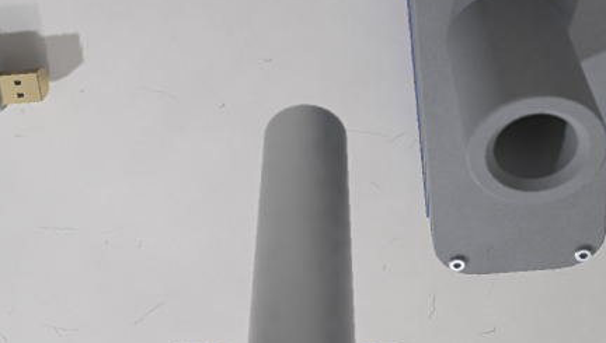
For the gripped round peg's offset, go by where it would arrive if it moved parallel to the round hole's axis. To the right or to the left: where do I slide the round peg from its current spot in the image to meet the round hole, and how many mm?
To the right, 38.9 mm
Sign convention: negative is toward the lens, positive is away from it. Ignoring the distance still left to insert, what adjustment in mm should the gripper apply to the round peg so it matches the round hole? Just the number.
16.1
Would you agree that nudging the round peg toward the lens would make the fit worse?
Yes
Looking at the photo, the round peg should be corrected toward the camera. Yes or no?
No
